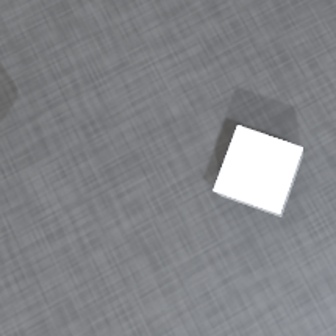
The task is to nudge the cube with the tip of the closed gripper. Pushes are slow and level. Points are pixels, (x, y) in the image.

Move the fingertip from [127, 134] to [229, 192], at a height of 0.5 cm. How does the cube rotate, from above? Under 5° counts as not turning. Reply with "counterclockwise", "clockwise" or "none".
counterclockwise
